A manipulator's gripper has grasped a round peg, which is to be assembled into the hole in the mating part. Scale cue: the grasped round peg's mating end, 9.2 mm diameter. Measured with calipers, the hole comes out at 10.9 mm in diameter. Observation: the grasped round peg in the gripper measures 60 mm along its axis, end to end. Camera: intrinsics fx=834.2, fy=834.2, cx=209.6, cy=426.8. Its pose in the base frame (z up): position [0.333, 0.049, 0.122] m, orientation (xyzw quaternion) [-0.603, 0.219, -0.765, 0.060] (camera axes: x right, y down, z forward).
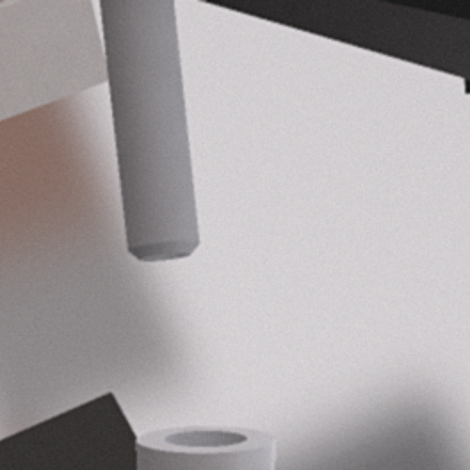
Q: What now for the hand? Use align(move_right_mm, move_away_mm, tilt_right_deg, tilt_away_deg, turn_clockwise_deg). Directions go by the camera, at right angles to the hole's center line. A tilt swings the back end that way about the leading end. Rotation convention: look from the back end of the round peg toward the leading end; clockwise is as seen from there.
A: align(4.9, -1.0, 6, -6, 0)

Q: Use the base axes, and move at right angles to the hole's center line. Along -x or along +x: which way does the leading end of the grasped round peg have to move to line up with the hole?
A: -x

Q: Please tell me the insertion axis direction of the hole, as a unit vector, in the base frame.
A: [0.00, -0.93, -0.36]

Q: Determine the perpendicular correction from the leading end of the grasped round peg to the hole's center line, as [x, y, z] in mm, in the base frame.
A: [-2.1, -1.6, 4.2]

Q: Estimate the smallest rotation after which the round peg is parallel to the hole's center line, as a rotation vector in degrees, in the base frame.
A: [4, -3, 6]

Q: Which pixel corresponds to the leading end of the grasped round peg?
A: (165, 257)

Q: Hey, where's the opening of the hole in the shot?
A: (205, 438)

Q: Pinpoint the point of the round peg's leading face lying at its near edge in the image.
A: (164, 254)

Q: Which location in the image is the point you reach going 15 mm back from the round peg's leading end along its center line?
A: (151, 136)

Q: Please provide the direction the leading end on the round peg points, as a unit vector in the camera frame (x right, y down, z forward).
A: [0.11, 0.99, 0.08]

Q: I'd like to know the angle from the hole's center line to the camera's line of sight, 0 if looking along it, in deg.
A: 79

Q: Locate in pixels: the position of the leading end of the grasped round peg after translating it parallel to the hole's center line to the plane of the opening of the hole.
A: (168, 437)
